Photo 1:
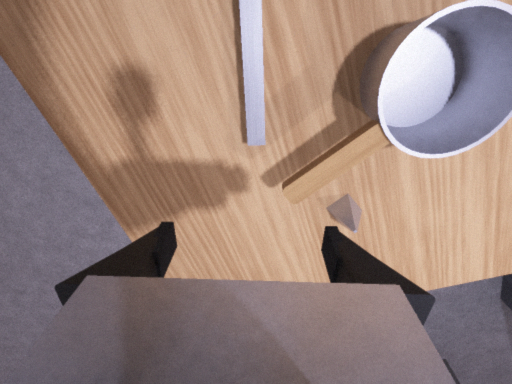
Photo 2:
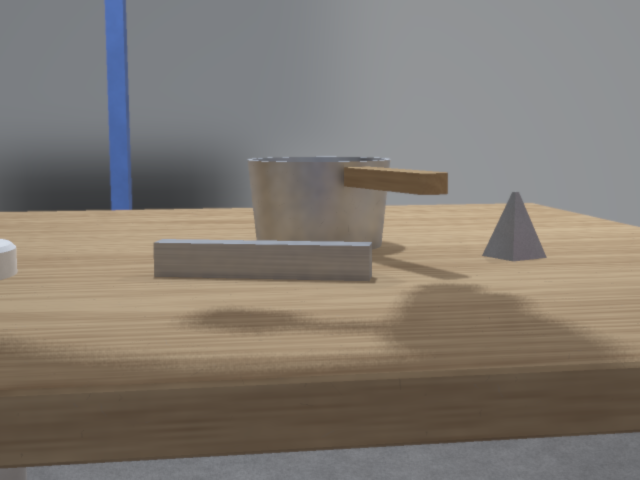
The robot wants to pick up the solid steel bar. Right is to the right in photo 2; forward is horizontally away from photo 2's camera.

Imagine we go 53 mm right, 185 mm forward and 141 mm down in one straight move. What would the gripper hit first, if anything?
Nothing
